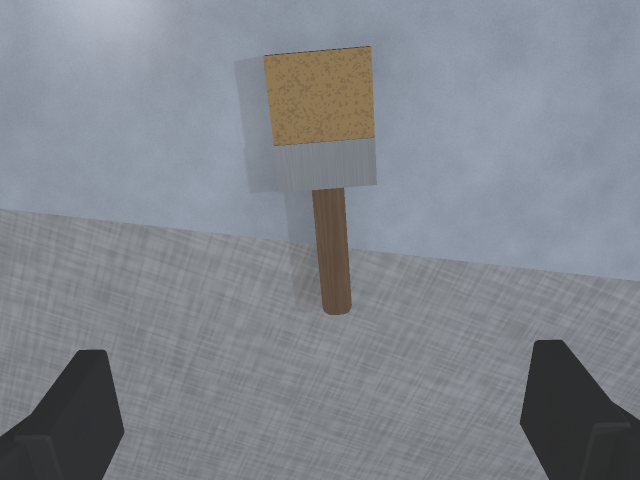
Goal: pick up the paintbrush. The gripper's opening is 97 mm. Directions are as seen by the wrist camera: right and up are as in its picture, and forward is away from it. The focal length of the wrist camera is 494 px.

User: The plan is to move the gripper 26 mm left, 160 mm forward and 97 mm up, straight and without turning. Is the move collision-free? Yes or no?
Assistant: No
